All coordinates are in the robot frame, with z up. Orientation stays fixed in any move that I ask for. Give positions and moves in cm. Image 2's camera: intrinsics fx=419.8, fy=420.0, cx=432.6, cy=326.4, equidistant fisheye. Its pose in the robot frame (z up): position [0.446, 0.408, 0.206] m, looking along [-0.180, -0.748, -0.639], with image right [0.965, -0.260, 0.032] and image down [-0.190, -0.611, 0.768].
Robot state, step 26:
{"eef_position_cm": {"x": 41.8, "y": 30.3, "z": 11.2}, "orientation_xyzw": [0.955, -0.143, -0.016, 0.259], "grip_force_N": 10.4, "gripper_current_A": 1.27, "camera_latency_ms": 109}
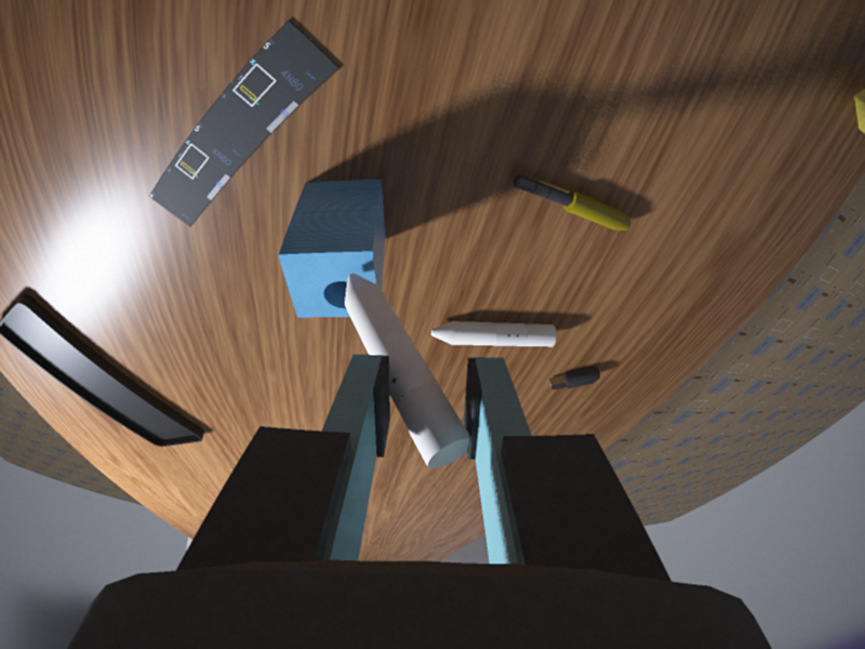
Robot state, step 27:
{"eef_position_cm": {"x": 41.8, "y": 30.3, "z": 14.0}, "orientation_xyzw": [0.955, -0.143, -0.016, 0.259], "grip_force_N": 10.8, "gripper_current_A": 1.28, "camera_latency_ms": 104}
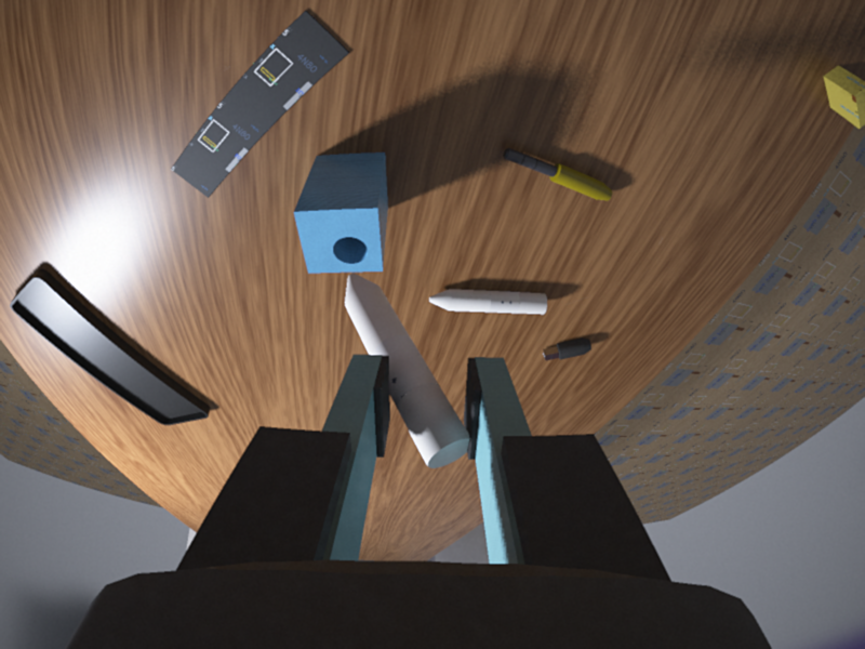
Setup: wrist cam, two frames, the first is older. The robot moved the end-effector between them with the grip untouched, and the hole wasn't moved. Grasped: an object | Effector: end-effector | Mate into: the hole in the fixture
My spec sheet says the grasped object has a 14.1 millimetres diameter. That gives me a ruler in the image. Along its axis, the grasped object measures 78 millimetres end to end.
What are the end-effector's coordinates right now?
{"x": 41.8, "y": 30.3, "z": 14.0}
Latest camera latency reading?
104 ms
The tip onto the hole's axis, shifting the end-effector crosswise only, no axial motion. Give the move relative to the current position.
{"x": -0.9, "y": -1.0, "z": 0.0}
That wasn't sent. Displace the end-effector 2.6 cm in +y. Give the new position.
{"x": 41.8, "y": 32.9, "z": 14.0}
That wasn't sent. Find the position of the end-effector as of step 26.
{"x": 41.8, "y": 30.3, "z": 11.2}
